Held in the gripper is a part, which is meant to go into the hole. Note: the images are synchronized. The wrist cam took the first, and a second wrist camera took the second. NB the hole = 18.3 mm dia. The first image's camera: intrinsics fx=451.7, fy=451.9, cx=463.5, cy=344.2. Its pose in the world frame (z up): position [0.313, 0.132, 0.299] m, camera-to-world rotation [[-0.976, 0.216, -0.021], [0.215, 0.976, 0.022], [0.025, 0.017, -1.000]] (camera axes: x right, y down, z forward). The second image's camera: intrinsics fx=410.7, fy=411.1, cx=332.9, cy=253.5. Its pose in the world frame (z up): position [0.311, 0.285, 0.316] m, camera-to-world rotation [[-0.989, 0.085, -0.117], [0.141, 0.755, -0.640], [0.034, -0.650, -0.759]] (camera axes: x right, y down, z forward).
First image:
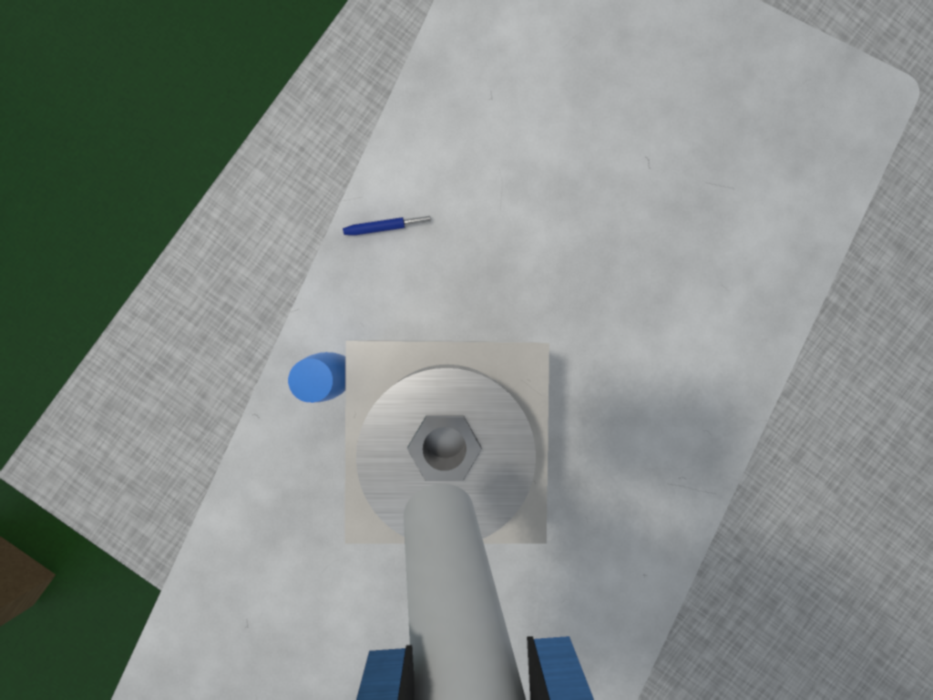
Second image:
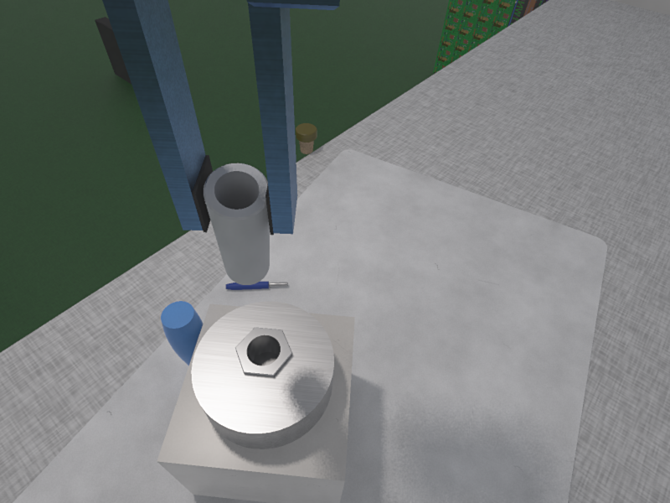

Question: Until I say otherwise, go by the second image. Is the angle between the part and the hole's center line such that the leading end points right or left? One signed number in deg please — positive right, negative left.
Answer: -1.1
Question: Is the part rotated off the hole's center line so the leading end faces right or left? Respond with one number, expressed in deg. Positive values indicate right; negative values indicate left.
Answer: -1.1
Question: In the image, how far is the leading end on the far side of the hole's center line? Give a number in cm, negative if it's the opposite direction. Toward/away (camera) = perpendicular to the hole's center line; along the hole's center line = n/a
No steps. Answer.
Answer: 0.13
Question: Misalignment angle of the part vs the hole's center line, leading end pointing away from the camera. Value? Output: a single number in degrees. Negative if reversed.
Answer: 19.6
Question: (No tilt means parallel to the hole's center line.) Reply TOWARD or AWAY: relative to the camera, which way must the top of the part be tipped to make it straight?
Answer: AWAY
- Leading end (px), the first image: (439, 513)
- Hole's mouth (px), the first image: (444, 449)
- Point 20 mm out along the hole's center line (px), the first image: (443, 462)
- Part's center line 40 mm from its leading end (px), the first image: (463, 669)
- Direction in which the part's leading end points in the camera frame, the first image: [-0.16, -0.32, 0.93]
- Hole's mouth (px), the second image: (263, 350)
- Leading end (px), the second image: (247, 264)
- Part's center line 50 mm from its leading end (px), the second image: (239, 206)
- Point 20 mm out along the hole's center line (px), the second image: (259, 331)
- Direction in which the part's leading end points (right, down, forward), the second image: [-0.14, 0.37, 0.92]
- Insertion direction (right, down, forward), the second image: [-0.03, 0.65, 0.76]
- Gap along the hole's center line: 7.21 cm
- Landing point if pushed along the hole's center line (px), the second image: (263, 347)
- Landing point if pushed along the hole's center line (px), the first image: (444, 445)
